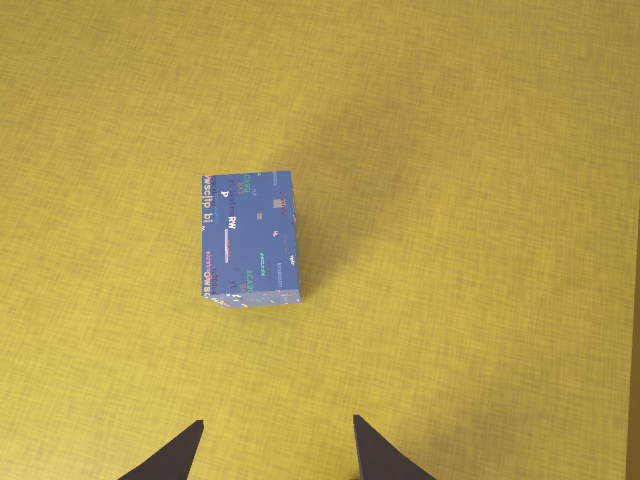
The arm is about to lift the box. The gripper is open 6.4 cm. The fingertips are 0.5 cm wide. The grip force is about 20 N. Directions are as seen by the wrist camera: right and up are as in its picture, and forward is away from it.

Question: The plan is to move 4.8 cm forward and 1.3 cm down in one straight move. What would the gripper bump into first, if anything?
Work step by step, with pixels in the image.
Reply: Path of the gripper's tip: (278, 420) to (287, 406)
Height above the table: 12.1 cm to 7.1 cm
Nothing is in the way.
Answer: Nothing

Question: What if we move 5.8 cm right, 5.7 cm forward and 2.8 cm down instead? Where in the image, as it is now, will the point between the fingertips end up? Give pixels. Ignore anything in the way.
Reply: (390, 426)

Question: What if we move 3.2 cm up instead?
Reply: (278, 345)

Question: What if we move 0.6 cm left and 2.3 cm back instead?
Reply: (255, 447)

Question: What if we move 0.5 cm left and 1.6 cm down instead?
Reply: (266, 458)

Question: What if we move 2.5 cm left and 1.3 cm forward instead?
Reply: (225, 408)

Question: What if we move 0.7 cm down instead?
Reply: (278, 436)
